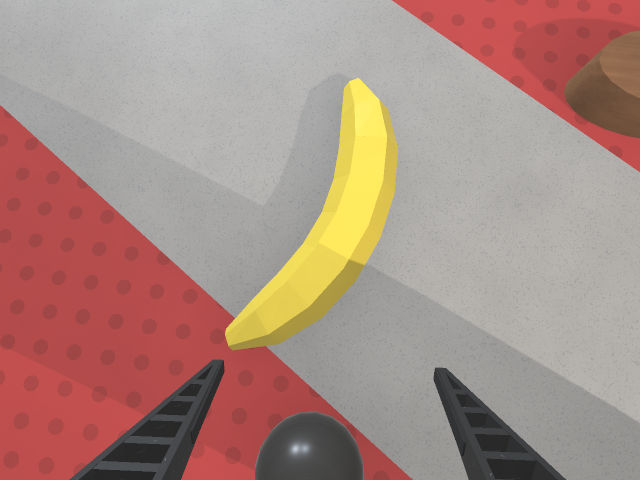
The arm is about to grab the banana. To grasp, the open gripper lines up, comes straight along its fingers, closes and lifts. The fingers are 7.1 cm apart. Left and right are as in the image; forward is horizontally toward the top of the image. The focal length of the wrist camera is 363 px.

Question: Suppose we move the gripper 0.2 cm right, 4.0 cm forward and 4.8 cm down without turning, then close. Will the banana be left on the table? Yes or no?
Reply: Yes
